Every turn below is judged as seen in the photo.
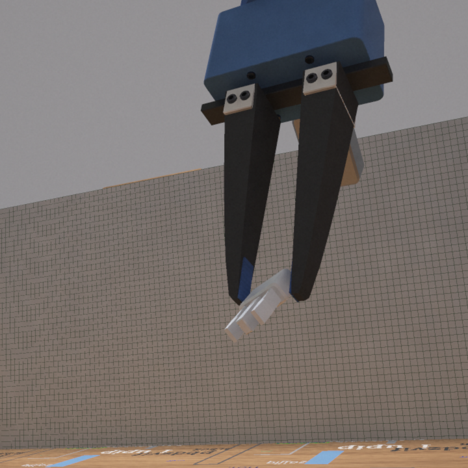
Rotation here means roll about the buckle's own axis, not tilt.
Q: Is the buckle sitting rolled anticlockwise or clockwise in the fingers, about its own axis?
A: anticlockwise

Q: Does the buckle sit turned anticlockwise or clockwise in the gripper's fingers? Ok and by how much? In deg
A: 26° anticlockwise
